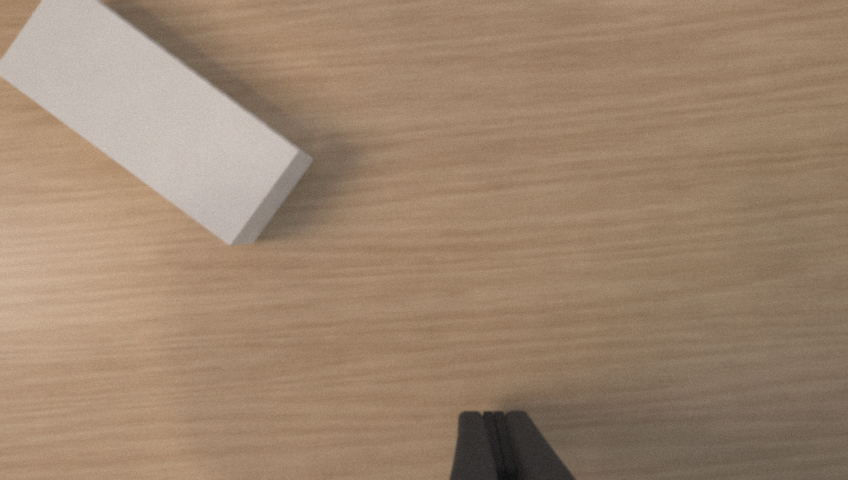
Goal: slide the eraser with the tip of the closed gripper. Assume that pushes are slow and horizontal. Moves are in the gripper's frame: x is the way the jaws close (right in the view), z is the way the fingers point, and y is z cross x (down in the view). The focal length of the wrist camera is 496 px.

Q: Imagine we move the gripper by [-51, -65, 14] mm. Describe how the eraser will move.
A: It slides, and turns counterclockwise by about 15° (seen from above).

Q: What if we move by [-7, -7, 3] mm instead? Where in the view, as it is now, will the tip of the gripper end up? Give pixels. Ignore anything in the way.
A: [459, 396]
